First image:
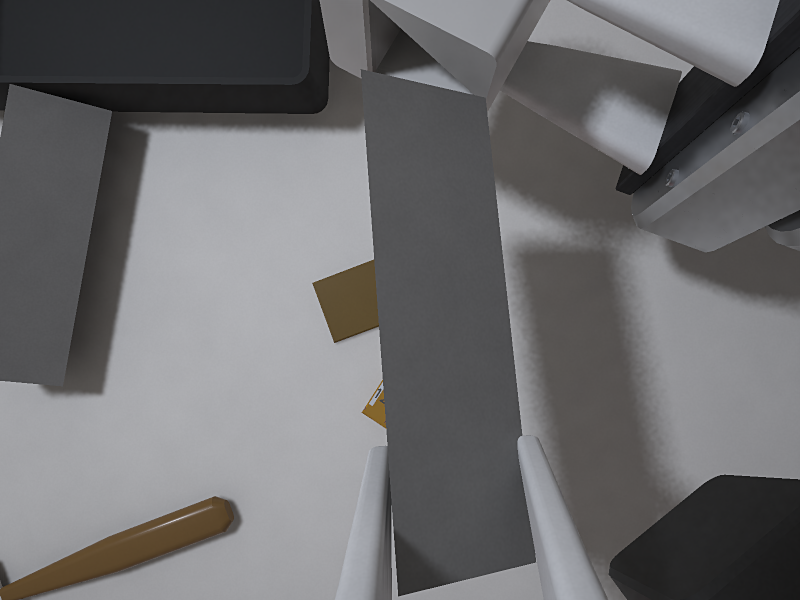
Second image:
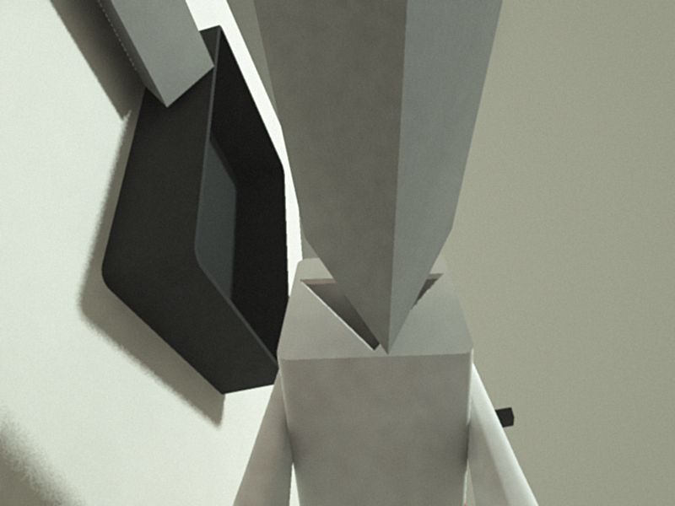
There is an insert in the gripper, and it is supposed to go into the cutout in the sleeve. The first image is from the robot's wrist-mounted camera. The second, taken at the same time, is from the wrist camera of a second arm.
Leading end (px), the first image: [405, 103]
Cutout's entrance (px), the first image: [403, 60]
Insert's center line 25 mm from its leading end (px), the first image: [413, 200]
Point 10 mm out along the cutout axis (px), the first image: [384, 92]
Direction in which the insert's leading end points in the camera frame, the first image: [-0.08, -0.98, 0.18]
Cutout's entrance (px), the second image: [371, 297]
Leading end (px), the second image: [380, 270]
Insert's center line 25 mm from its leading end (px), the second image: [382, 204]
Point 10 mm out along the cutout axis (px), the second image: [369, 261]
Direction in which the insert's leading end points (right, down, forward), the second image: [0.06, 0.51, 0.85]
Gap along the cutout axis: 11.0 mm
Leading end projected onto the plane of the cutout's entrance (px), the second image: [382, 312]
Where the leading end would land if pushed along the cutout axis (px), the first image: [426, 67]
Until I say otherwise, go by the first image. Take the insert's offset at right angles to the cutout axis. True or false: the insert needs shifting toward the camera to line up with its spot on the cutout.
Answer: False
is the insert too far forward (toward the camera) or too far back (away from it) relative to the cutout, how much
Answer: too far forward, 3.9 mm
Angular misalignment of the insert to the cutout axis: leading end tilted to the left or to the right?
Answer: Left
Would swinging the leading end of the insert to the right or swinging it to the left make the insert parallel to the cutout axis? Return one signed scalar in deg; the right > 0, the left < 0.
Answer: +32
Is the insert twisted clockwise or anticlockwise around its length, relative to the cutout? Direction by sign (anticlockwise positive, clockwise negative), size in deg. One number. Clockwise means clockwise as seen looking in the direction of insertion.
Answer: +1
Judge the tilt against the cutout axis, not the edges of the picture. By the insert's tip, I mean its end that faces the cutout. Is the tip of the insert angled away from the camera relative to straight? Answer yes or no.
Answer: yes
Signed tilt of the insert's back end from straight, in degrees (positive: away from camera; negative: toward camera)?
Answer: -10°
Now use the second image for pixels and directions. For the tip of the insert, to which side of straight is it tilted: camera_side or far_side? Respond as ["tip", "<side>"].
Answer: ["tip", "far_side"]
